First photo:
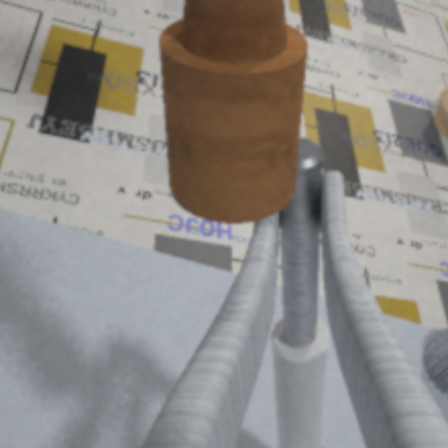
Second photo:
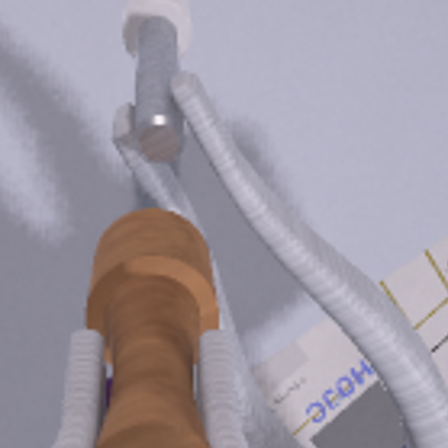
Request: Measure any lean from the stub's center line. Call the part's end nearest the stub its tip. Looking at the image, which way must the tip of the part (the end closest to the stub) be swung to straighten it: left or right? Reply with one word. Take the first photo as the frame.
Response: right
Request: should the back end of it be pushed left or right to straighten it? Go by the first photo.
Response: left
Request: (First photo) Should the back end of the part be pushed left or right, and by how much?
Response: Left, 5°
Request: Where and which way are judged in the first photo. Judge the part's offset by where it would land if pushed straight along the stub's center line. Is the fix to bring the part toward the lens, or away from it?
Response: Away from the lens, 15 mm.
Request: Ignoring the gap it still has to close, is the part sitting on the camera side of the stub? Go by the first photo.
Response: Yes
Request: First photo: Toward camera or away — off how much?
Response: 15 mm toward the camera.
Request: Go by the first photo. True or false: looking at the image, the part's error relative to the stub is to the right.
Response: False
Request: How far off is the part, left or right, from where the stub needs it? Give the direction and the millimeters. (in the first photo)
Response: 11 mm left
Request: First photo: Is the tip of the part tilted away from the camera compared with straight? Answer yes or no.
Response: no
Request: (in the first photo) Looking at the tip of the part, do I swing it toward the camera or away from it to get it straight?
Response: Away
